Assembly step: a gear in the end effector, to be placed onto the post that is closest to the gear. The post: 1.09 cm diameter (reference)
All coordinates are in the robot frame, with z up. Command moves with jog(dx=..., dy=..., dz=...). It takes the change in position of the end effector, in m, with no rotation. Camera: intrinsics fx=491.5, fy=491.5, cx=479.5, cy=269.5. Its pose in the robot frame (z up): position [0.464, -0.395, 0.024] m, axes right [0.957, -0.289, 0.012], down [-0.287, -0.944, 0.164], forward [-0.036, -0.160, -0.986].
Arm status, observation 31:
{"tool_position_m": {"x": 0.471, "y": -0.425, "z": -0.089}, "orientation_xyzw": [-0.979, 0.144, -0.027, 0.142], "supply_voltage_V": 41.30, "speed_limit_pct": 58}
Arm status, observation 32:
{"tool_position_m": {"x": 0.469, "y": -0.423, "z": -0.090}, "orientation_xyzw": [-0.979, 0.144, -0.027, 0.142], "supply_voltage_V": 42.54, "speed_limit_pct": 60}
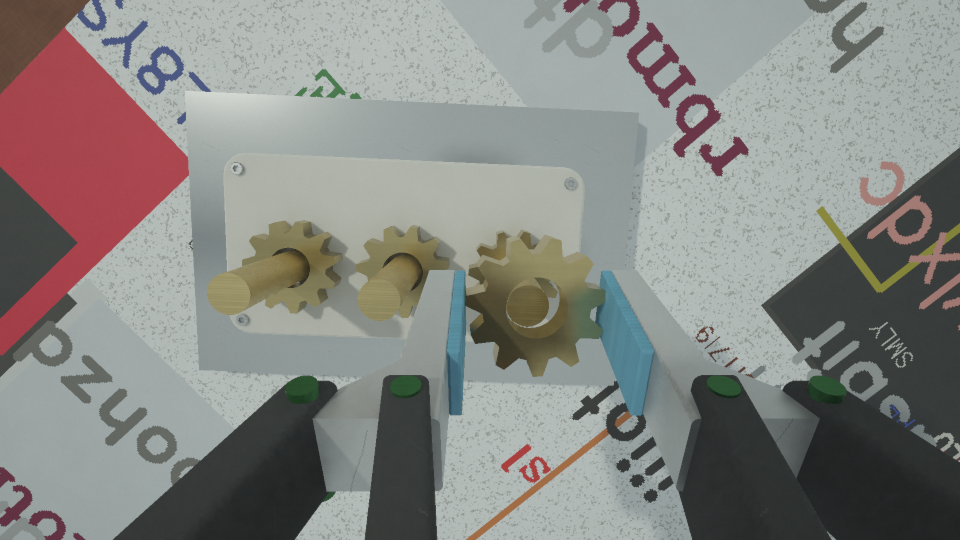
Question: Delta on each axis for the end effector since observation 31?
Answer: {"x": -0.002, "y": 0.002, "z": -0.001}
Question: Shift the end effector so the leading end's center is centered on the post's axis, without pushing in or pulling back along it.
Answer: jog(dx=-0.001, dy=-0.003, dz=0.000)
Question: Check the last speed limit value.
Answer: 60%
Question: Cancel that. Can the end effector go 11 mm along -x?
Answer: jog(dx=-0.011, dy=0.000, dz=0.000)
